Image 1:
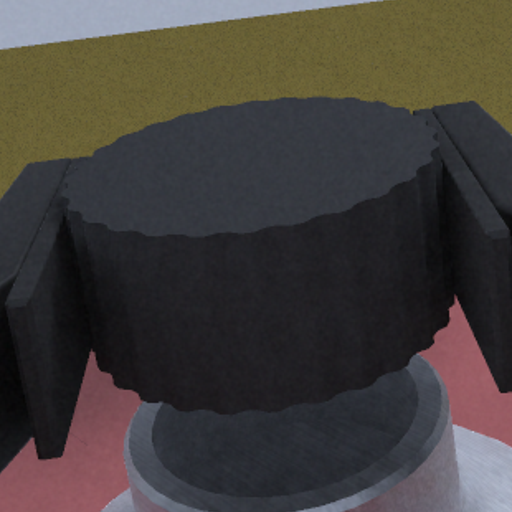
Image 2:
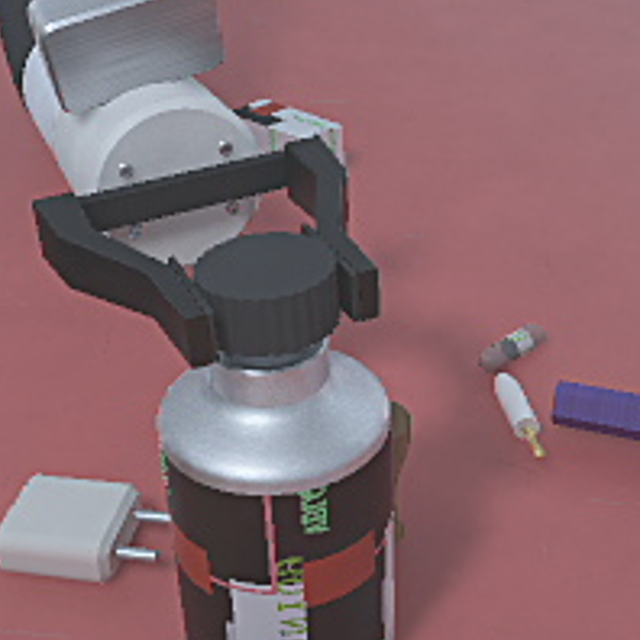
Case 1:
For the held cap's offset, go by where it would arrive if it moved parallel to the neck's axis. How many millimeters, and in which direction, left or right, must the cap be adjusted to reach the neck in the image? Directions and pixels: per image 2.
1.2 mm, left
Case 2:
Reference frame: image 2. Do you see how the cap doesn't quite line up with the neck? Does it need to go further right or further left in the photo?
It needs to go further left.
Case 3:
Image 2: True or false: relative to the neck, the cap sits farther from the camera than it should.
False
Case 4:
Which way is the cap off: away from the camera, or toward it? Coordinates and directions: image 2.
toward
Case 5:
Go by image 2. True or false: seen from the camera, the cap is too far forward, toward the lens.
True
